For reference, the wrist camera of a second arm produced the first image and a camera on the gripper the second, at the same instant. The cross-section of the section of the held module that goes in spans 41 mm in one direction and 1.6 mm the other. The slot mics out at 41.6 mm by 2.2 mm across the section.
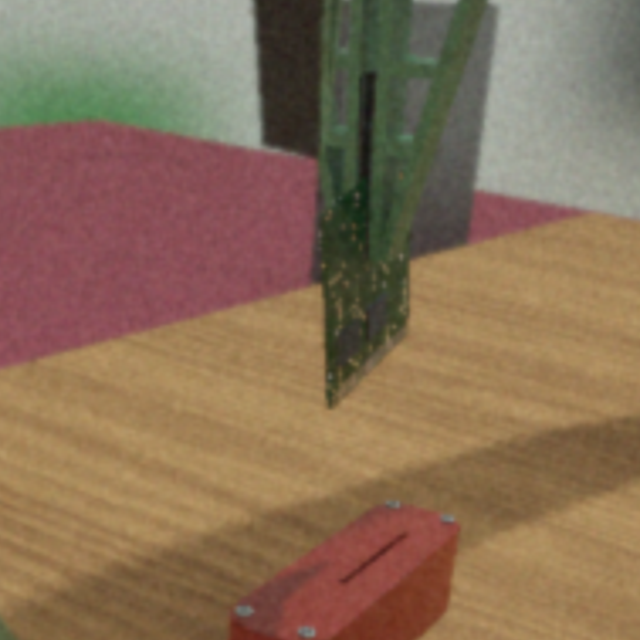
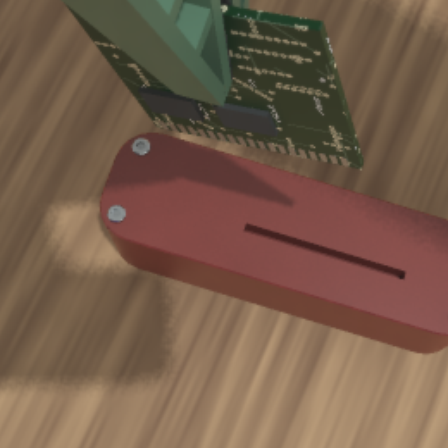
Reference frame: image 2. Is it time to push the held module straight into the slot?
Not yet. Swing the held module's upper end 14° right, pivoting on its bottom. Shift the held module 18.0 mm right and 1.4 mm towards the camera. Then push it straight in.
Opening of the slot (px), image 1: (375, 557)
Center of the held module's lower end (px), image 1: (369, 370)
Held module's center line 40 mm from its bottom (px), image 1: (368, 209)
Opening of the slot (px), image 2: (324, 251)
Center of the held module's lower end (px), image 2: (258, 144)
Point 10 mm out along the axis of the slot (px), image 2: (328, 240)
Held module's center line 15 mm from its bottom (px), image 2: (238, 107)
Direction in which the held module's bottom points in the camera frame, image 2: [0.17, 0.29, 0.94]
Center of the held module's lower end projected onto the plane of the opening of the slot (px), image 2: (254, 233)
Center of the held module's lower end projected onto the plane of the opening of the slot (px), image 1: (348, 580)
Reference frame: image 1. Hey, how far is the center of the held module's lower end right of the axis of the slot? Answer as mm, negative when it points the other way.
-6.8
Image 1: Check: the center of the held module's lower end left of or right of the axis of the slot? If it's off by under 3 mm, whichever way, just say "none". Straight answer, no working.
Left
